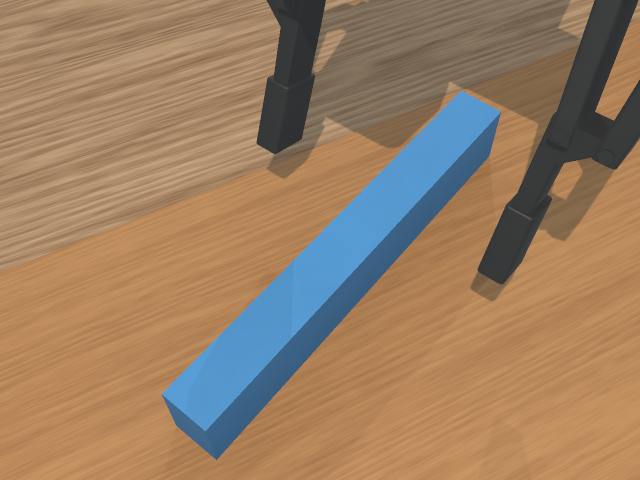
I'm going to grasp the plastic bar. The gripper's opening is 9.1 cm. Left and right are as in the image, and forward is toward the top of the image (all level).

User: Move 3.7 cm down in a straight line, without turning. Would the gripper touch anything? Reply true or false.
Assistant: true
